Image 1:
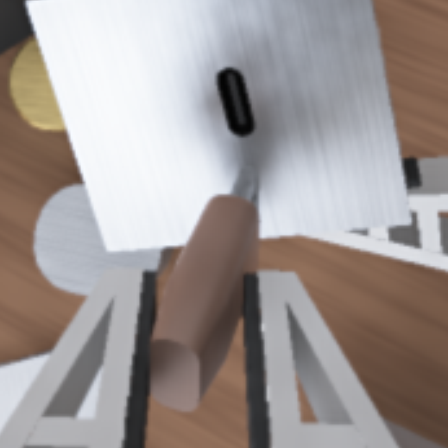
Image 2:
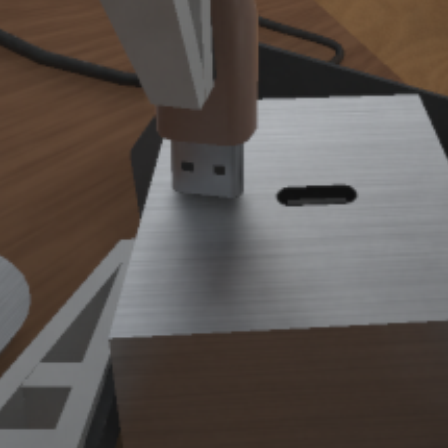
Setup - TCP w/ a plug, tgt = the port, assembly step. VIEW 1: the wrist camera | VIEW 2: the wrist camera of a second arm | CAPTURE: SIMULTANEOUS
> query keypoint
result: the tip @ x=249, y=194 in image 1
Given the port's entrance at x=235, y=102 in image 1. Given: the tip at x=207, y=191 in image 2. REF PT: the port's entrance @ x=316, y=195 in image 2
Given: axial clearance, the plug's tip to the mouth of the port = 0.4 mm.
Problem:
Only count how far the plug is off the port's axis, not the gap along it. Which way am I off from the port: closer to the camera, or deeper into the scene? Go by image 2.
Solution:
Deeper into the scene.
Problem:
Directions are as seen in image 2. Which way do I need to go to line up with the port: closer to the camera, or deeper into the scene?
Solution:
Closer to the camera.
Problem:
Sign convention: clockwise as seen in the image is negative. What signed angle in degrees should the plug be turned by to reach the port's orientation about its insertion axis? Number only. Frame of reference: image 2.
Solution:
14
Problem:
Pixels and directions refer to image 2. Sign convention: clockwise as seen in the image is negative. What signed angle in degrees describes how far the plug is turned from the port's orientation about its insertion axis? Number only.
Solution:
-14
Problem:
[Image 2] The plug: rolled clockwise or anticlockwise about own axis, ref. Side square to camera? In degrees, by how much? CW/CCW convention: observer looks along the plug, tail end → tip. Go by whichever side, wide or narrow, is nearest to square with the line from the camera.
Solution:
clockwise, 20°
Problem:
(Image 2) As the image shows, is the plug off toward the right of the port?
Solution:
No
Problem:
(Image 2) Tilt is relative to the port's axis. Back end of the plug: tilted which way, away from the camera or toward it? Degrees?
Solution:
Away from the camera, 9°
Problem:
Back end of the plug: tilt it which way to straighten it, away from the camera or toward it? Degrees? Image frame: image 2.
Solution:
Toward the camera, 9°
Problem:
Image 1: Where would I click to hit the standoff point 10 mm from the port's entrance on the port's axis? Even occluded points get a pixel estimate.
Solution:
x=224, y=153
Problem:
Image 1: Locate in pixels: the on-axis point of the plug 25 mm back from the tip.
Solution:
x=178, y=364
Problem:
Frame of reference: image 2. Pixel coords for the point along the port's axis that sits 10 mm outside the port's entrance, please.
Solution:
x=317, y=117
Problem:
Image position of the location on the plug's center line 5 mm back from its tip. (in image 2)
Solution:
x=207, y=148
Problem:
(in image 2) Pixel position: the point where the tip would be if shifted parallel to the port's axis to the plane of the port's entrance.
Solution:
x=207, y=193
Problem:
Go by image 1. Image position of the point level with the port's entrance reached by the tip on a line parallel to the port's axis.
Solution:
x=249, y=192
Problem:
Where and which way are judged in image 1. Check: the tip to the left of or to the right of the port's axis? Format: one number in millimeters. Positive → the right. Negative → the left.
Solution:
3
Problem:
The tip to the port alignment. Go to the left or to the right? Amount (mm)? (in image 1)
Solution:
left, 3 mm
